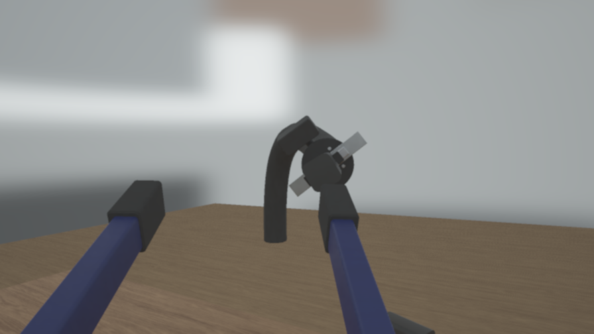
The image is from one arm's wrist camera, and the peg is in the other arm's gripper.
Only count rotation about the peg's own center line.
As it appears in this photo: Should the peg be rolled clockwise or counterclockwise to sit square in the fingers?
Counterclockwise
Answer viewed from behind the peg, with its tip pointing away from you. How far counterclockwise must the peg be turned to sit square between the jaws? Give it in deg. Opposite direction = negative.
-7
